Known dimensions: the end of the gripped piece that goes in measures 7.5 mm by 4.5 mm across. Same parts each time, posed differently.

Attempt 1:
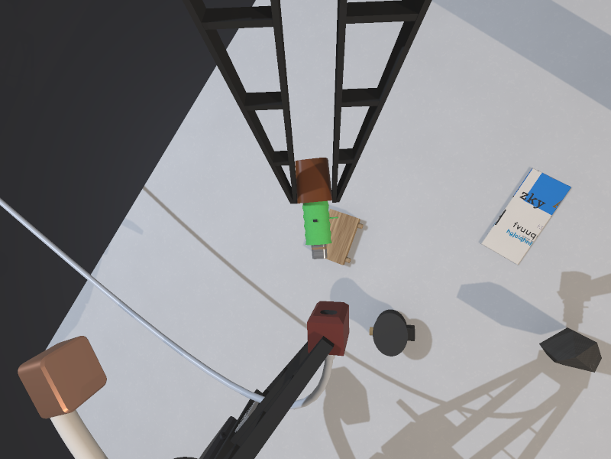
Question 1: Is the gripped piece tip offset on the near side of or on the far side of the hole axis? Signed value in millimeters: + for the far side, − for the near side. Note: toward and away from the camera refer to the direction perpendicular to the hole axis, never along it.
2.1

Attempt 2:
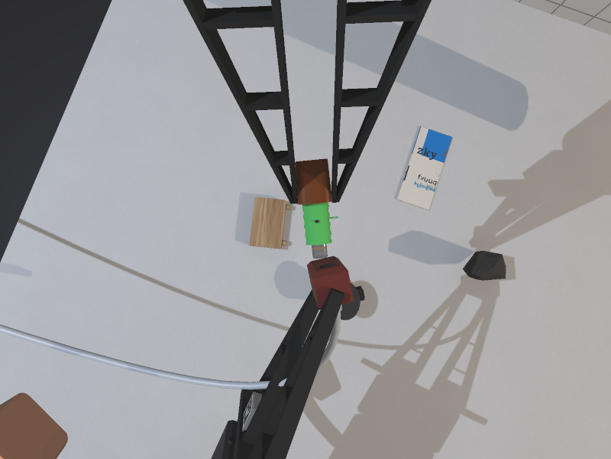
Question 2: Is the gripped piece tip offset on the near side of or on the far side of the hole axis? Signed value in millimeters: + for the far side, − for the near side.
0.1

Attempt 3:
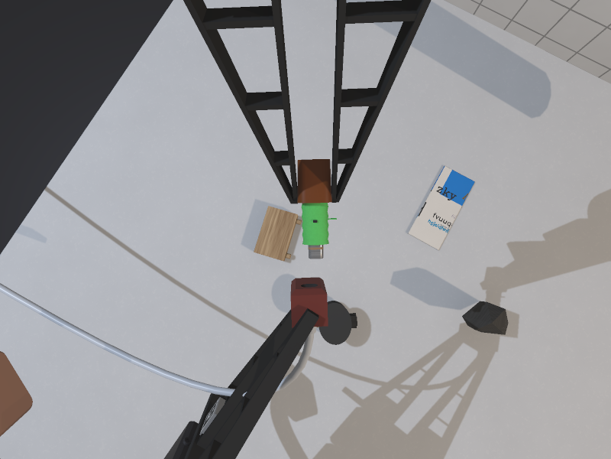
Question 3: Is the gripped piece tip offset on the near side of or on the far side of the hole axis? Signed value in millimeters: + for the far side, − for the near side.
0.0

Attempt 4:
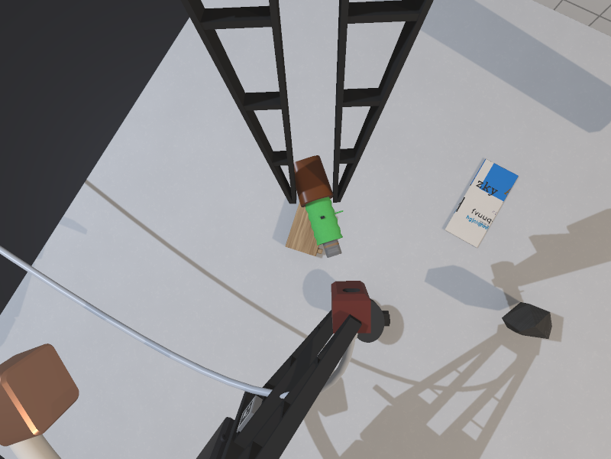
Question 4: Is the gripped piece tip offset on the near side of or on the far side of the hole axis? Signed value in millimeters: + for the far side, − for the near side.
-0.8
